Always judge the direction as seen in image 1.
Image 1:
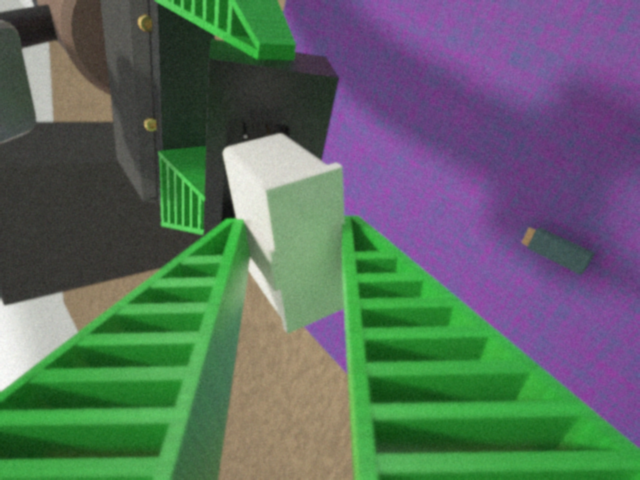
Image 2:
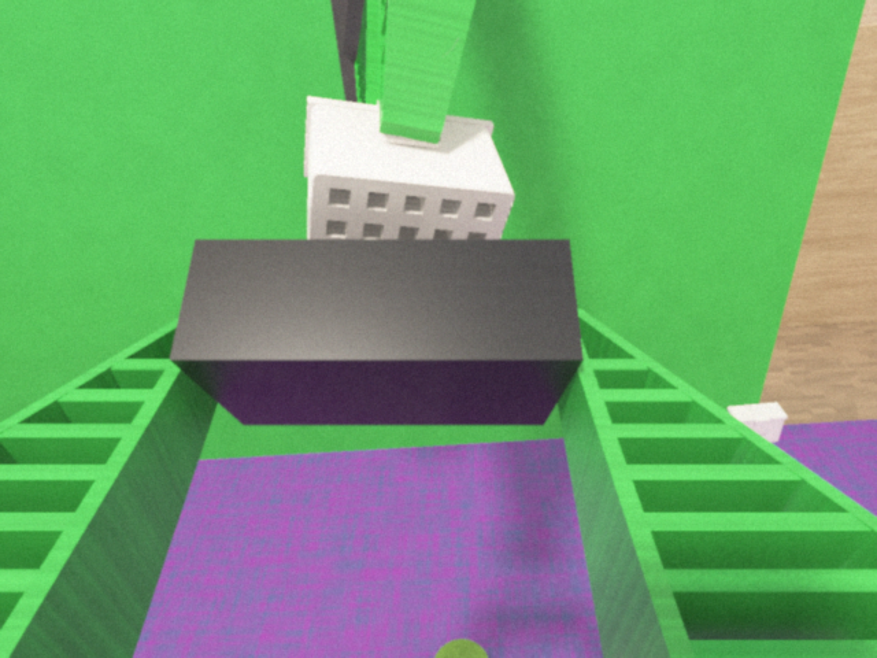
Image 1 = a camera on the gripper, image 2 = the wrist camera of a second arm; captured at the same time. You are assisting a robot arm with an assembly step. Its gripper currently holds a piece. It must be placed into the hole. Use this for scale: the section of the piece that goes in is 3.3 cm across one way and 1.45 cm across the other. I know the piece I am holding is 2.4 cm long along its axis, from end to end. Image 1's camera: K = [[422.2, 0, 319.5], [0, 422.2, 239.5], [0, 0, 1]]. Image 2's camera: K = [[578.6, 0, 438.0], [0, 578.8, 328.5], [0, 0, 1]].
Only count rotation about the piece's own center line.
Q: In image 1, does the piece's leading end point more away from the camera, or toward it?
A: away

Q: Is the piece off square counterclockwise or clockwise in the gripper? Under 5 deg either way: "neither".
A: neither
